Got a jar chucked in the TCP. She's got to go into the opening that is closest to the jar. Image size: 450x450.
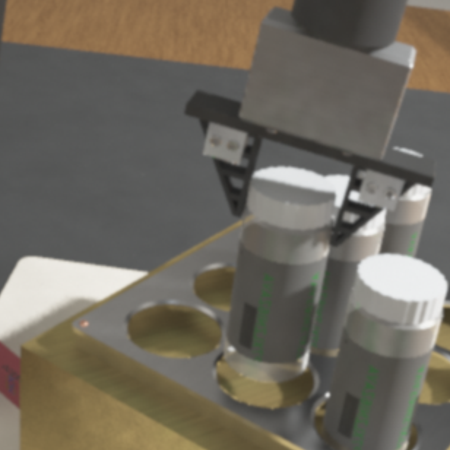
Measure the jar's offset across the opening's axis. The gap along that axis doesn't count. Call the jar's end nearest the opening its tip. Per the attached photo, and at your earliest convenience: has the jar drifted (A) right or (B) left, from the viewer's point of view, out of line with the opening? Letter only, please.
B
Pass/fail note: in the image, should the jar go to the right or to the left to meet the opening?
To the right
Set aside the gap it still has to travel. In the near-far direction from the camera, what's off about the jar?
It's too near the camera.
